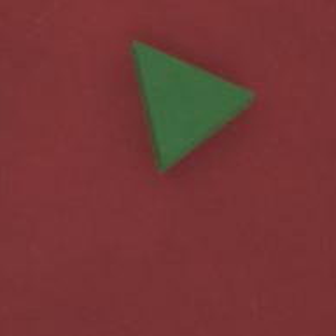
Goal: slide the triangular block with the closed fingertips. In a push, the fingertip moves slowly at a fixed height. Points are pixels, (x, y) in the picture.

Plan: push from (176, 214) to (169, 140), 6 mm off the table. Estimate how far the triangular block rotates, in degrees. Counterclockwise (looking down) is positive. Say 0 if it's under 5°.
-18

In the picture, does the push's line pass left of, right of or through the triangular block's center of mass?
Left of it
